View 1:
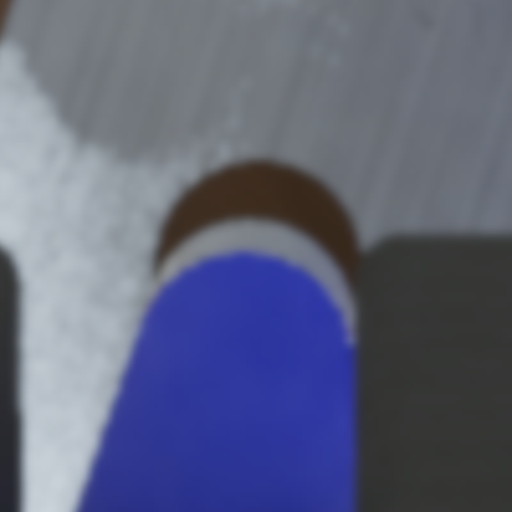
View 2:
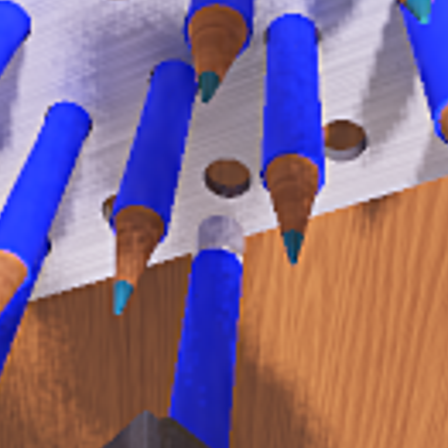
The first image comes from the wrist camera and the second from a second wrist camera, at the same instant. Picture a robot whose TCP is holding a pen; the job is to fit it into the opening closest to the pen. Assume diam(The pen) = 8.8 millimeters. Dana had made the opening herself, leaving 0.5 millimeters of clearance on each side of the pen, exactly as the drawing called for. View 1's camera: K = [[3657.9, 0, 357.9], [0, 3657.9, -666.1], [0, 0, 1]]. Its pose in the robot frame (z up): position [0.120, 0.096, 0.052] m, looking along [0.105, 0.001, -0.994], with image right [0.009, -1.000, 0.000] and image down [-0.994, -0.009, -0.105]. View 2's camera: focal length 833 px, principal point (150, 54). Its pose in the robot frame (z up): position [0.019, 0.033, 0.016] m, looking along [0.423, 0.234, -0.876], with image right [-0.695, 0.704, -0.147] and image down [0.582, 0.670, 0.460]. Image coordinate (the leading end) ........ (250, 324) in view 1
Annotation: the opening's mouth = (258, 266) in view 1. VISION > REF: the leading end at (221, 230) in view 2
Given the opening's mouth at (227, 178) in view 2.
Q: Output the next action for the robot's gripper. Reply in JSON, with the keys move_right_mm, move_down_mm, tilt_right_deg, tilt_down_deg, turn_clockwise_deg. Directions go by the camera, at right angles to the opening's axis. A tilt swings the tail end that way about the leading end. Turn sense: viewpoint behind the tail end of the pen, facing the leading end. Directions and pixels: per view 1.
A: {"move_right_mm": -0.1, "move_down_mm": 0.0, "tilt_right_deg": 0, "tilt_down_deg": 0, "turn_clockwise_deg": 0}
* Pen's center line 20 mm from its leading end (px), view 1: (234, 411)
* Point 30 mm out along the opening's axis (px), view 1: (237, 380)
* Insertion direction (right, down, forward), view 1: [0.00, 0.11, 0.99]
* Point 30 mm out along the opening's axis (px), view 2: (216, 281)
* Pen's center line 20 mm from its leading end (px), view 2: (212, 308)
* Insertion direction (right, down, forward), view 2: [0.15, -0.46, 0.88]
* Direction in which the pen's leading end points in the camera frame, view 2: [0.15, -0.46, 0.88]
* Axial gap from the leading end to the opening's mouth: 16.6 mm
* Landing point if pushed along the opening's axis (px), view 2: (227, 178)
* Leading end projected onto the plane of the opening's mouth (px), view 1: (260, 266)
